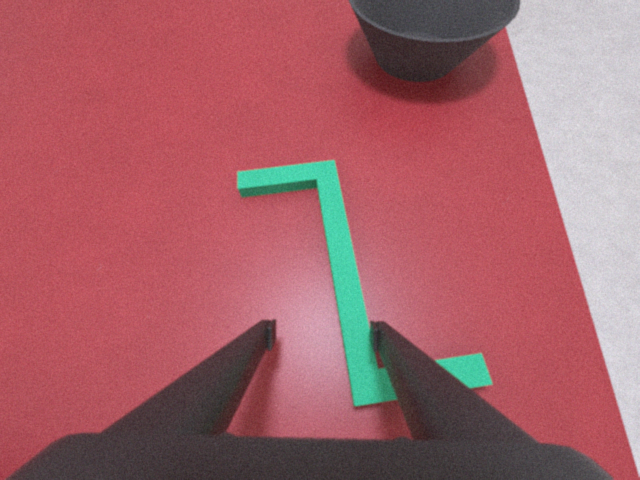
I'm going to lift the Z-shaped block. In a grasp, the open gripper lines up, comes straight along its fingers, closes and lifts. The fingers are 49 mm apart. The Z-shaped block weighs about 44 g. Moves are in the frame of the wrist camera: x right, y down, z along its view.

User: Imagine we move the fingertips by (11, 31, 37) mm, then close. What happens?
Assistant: A finger hits the Z-shaped block on the way in.

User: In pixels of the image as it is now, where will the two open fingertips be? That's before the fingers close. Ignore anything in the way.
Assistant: (301, 361) and (377, 362)

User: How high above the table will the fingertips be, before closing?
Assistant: -23 mm
